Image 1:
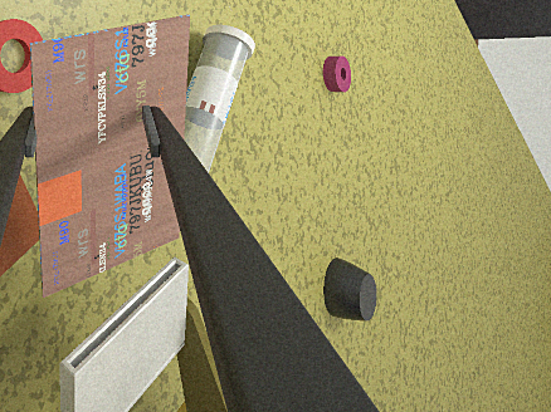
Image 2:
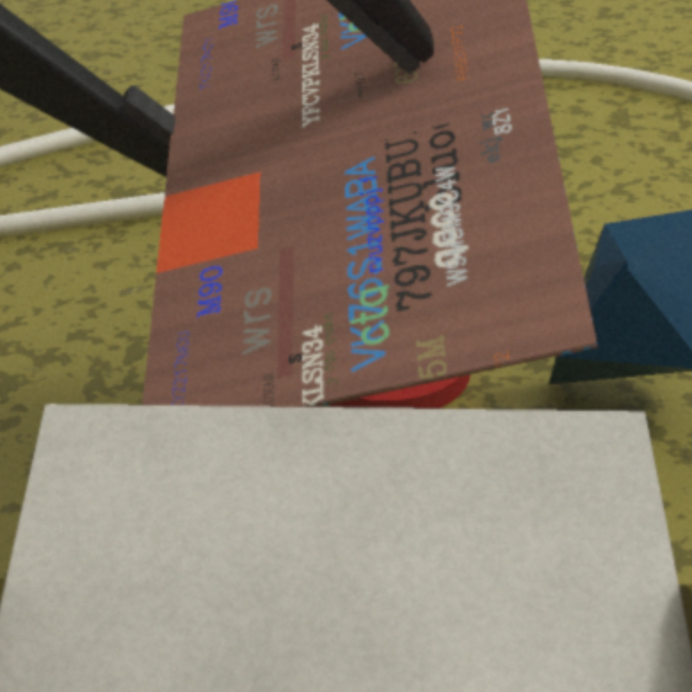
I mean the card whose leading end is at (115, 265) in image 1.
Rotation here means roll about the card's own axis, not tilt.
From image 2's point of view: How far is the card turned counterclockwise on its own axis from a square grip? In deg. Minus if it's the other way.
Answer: -28
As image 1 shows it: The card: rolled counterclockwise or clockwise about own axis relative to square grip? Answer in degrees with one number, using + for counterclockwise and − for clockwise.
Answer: +28
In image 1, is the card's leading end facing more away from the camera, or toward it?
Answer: Away
